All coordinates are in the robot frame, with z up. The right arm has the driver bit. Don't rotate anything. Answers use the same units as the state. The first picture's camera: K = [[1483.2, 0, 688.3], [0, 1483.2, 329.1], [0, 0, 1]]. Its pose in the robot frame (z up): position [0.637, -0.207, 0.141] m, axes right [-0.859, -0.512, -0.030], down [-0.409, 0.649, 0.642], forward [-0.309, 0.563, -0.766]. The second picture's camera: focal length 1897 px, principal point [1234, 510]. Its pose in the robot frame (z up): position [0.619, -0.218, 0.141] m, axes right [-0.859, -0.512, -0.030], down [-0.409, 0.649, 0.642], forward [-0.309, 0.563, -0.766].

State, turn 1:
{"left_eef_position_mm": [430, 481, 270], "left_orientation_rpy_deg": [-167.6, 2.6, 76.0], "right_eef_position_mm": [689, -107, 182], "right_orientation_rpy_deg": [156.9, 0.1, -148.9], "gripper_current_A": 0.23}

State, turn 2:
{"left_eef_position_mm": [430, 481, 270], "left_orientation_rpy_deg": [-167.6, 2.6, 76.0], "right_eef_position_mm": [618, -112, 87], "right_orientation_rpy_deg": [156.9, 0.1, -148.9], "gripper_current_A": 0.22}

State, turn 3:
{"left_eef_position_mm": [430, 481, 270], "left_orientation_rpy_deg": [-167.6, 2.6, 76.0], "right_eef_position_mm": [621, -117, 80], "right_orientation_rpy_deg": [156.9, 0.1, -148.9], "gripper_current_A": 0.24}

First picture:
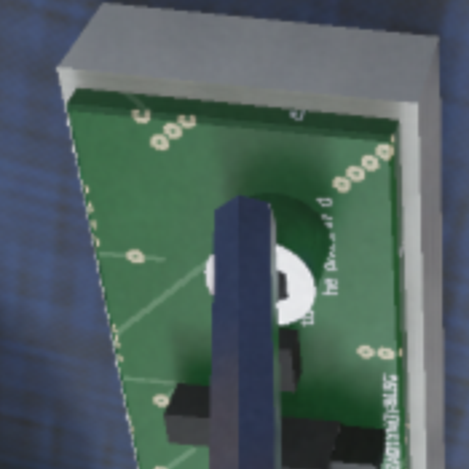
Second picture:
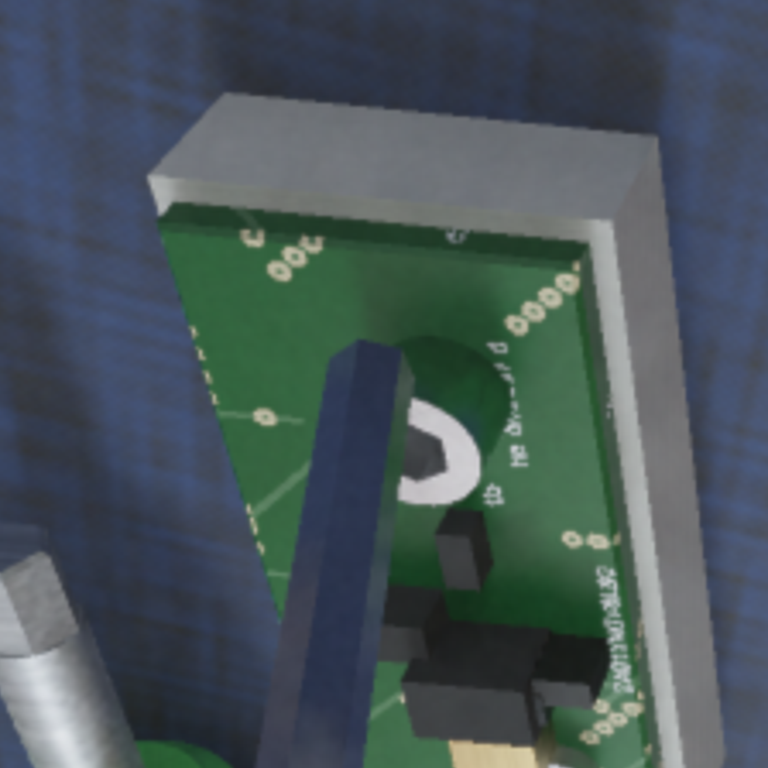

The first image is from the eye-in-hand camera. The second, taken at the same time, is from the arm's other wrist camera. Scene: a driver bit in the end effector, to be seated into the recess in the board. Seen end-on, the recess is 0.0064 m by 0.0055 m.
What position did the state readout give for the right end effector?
[621, -117, 80]
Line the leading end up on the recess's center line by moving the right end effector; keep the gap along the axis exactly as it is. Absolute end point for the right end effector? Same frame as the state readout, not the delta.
[617, -107, 80]
